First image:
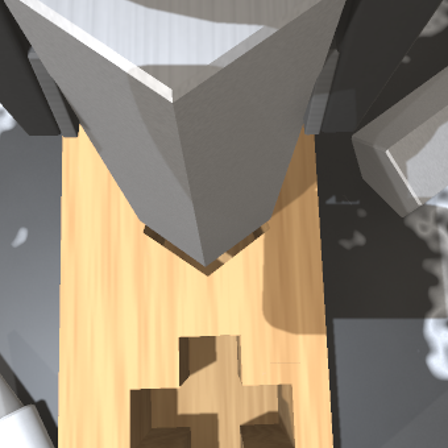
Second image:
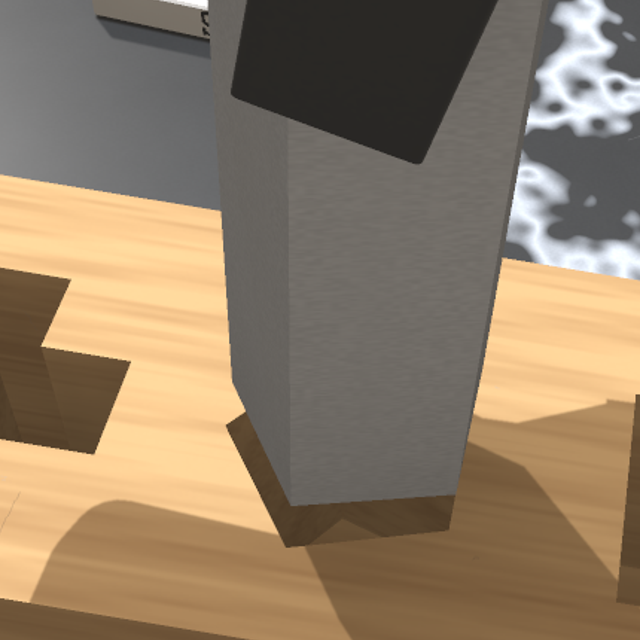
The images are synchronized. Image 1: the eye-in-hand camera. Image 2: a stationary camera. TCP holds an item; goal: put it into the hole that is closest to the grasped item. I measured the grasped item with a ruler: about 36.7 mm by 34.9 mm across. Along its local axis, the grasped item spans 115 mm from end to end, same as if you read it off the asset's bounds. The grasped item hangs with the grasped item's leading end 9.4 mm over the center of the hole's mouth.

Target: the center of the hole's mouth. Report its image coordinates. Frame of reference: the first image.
(206, 210)
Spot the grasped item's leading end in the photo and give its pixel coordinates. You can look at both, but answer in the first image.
(205, 200)
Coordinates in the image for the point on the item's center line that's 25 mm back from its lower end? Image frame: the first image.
(202, 174)
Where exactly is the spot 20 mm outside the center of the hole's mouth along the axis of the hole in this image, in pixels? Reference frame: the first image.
(203, 195)
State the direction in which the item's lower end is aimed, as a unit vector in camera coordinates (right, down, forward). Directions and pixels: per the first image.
[0.00, 0.21, 0.98]
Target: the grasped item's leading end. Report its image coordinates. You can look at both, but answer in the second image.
(363, 411)
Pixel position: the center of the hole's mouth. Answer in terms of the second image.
(355, 447)
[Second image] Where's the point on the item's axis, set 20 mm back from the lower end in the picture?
(369, 323)
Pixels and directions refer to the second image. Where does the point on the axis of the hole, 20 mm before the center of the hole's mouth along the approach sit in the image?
(356, 365)
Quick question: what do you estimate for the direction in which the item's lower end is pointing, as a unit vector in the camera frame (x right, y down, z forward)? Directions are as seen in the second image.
[-0.12, 0.60, 0.79]
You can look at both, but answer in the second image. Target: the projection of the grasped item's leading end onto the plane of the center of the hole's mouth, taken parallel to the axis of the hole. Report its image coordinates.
(362, 448)
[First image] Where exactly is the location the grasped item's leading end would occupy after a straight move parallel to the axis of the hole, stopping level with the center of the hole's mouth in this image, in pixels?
(206, 206)
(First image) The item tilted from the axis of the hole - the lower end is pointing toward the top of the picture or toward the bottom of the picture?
down
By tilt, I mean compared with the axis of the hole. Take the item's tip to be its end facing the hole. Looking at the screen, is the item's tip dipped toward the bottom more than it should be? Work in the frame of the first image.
Yes
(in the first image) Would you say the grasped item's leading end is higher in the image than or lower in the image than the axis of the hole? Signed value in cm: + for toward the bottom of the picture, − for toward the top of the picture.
-0.11
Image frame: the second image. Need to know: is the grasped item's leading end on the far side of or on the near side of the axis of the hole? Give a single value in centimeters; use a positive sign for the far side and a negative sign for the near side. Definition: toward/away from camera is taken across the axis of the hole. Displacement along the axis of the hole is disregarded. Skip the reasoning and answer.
-0.02
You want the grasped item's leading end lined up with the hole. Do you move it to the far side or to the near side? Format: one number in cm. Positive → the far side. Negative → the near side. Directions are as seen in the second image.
0.02
